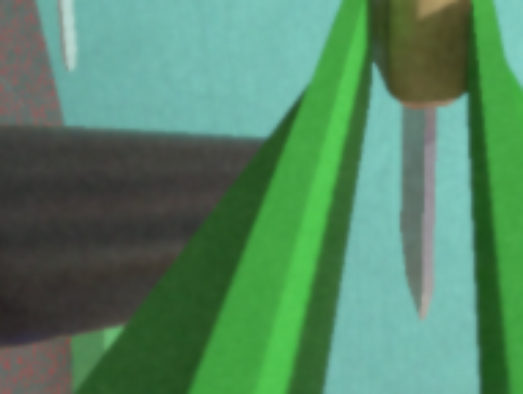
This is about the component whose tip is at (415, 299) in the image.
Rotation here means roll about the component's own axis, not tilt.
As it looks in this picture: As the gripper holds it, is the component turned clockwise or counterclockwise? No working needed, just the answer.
Counterclockwise
